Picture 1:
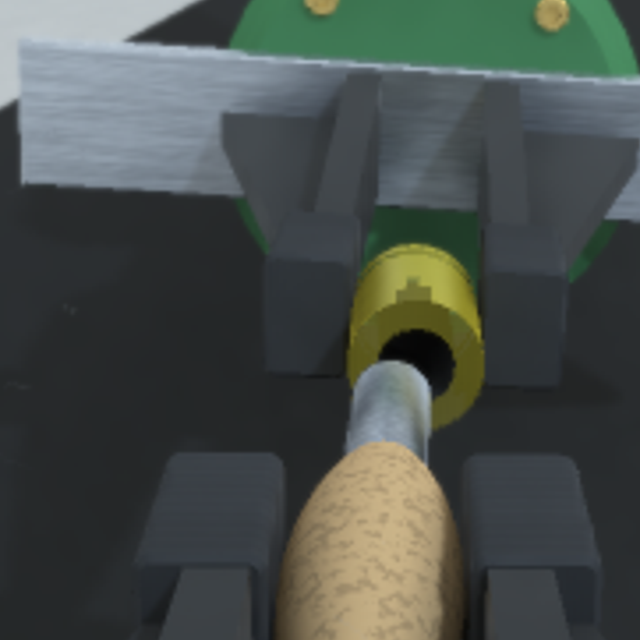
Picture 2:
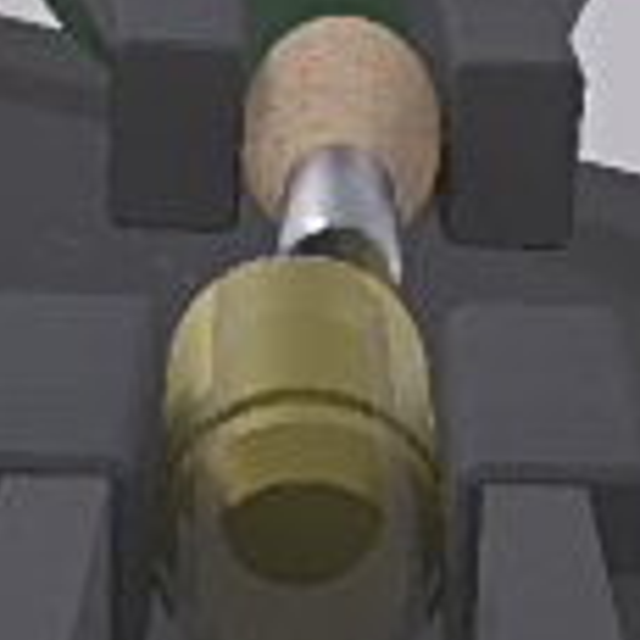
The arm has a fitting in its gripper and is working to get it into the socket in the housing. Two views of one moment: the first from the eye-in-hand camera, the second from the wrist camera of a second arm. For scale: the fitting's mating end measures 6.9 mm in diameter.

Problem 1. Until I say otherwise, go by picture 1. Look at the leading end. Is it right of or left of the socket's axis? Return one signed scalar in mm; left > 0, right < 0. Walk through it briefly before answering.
Leading end at x=392, y=393, socket at x=416, y=366
Gap along the axis ≈ 11.9 mm
Pushed straight in, it lands at x=392, y=354
Its miss has a component of 23.4 px left
Scale that way ≈ 10.55 px/mm
Offset = 23.4 / 10.55 = 2.2 mm
=> +2.2
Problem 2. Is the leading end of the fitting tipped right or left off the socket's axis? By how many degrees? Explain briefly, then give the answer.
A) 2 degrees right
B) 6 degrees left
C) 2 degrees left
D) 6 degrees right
Leading end at x=392, y=393
30 mm back along its center line: x=376, y=544
If it were straight, that would be at x=391, y=518
The difference has a component of 14.8 px left
At about 13.47 px/mm, that's 14.8 / 13.47 = 1.1 mm
Its tail end leans asin(1.1 / 30) = 2° that way, so its leading end points right
=> A
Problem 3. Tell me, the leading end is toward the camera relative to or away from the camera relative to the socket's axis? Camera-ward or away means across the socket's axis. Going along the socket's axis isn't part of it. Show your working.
Picture 1: leading end at x=392, y=393, socket at x=416, y=366
Picture 2: leading end at x=337, y=278, socket at x=297, y=376
Let g be the gap along the axis, d the offset away from picture 1's camera, and s the offset to the right in picture 1
s ≈ -2.2 mm
In picture 1 it looks 2.3 mm out along the axis: 0.29 g + 0.96 d + 0.02 s = 2.3
In picture 2 it looks 5.2 mm out along the axis: 0.36 g - 0.93 d + 0.09 s = 5.2
Solving: g = 12.0 mm, d = -1.2 mm
=> Toward
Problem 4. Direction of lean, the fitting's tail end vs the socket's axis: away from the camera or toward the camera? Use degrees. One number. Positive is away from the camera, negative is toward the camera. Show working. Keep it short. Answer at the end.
Leading end at x=392, y=393
30 mm back along its center line: x=376, y=544
If it were straight, that would be at x=391, y=518
The difference has a component of 26.2 px away from the camera
At about 12.45 px/mm, that's 26.2 / 12.45 = 2.1 mm
Its tail end leans asin(2.1 / 30) = 4° that way, so its leading end points toward the camera
=> +4
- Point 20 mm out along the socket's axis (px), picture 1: x=418, y=436
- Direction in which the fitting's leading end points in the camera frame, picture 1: [-0.02, -0.44, 0.90]
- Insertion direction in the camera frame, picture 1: [-0.06, -0.38, 0.92]
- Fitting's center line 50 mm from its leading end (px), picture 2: x=342, y=92
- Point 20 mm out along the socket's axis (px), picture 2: x=293, y=248
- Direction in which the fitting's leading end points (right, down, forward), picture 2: [0.06, 0.30, -0.95]
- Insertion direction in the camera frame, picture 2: [0.09, 0.36, -0.93]
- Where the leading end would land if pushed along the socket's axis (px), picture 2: x=342, y=356
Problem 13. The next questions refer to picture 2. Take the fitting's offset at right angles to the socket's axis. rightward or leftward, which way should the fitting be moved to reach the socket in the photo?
leftward
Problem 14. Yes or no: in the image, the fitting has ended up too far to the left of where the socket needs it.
No
